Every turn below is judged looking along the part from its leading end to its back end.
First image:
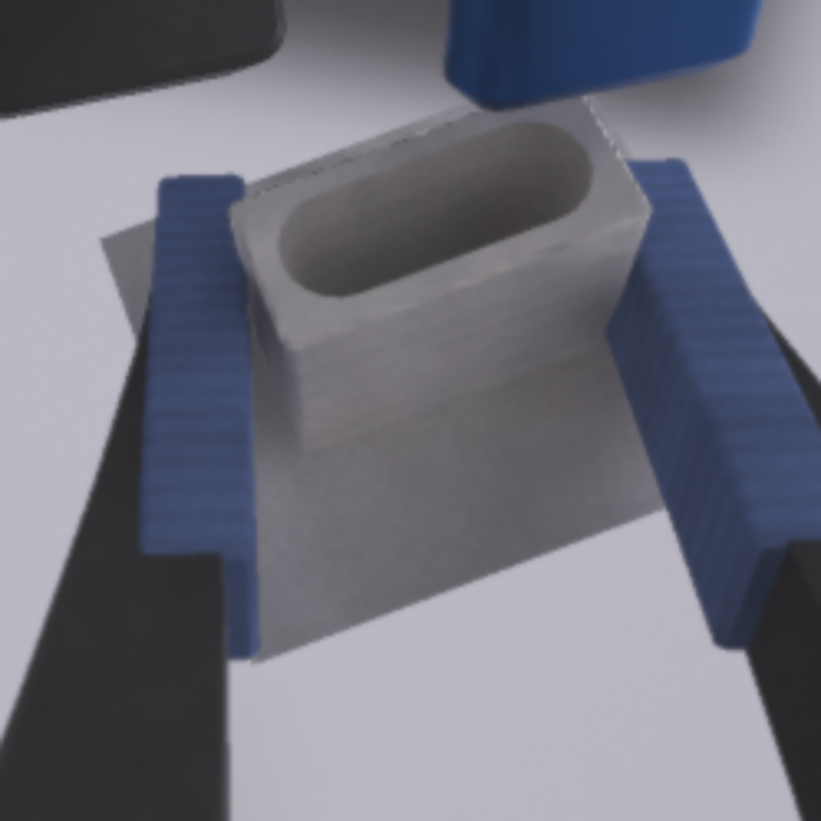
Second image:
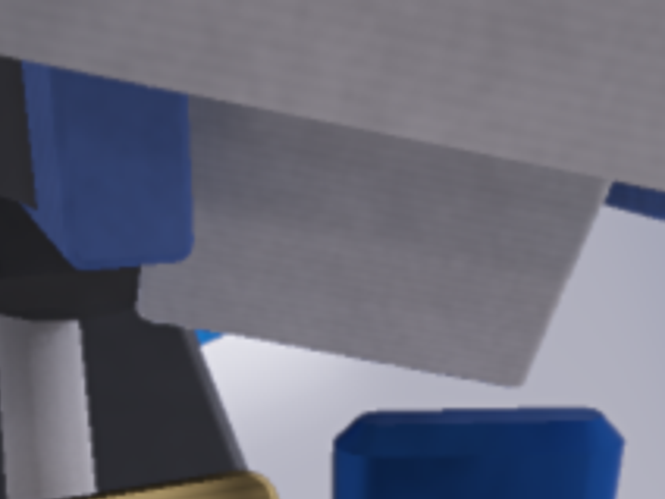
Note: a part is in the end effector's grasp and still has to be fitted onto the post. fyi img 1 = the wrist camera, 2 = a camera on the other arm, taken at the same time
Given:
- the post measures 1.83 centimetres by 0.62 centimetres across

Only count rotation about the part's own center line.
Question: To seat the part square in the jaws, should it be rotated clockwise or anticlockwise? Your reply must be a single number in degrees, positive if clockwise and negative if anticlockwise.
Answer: 18
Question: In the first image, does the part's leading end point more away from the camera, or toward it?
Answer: toward
